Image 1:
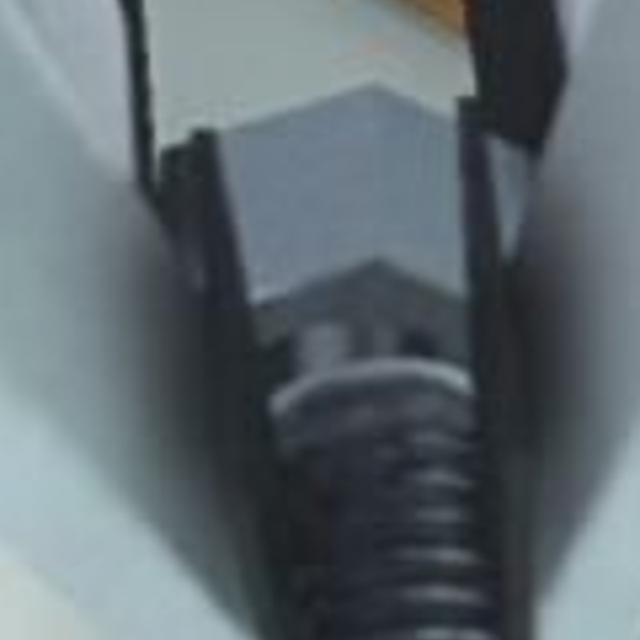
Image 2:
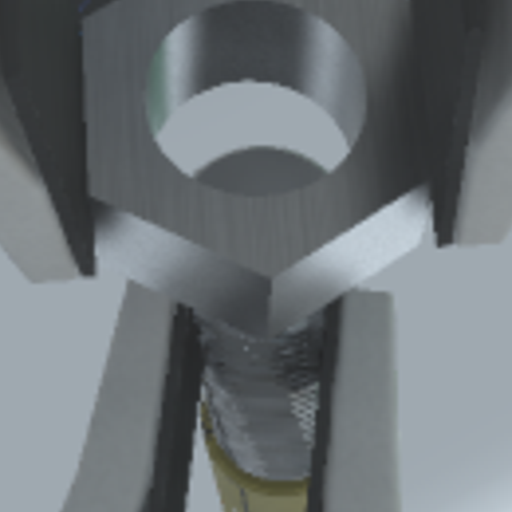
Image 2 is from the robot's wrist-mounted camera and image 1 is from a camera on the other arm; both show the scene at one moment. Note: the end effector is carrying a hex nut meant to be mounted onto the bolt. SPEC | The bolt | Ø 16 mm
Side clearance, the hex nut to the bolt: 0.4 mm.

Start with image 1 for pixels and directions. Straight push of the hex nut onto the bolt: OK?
No. Tilt the hex nut's rear end 4 degrees left and 3 degrees to the near side, pivoting on its leading end. Move the hex nut 1.1 mm right and 3.5 mm to the near side. Then guide it straight on.
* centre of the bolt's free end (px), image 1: [373, 420]
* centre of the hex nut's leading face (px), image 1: [353, 397]
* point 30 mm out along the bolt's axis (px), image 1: [327, 38]
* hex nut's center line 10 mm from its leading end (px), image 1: [348, 270]
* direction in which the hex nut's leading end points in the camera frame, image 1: [0.02, 0.86, -0.52]
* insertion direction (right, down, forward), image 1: [0.09, 0.88, -0.47]
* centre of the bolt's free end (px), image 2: [261, 228]
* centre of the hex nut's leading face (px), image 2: [251, 171]
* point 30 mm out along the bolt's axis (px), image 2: [243, 72]
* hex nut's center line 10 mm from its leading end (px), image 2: [254, 116]
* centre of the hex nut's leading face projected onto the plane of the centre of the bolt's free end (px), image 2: [253, 188]
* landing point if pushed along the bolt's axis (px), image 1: [359, 449]
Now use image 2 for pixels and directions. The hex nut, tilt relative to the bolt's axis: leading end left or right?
left
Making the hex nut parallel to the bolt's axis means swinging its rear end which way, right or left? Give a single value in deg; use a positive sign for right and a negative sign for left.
-4
